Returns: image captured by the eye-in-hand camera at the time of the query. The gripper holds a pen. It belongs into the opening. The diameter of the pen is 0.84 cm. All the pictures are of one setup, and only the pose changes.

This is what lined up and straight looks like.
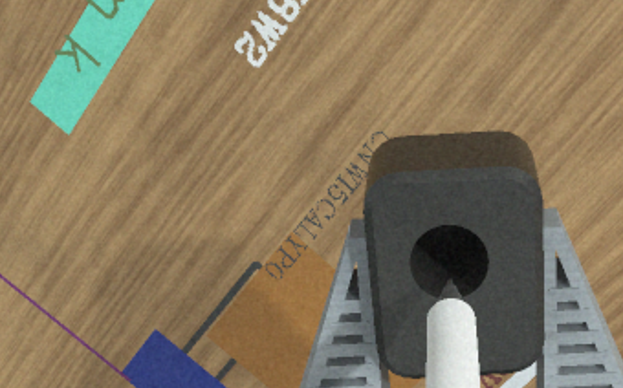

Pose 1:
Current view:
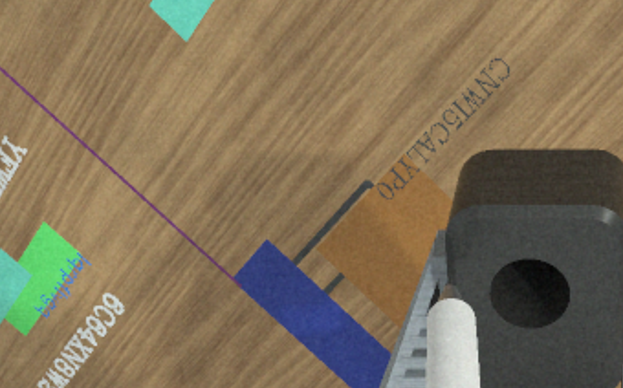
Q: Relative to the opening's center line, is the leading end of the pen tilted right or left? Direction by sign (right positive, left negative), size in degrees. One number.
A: -6.1

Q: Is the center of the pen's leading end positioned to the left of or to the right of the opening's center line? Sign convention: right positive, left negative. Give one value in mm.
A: -15.1
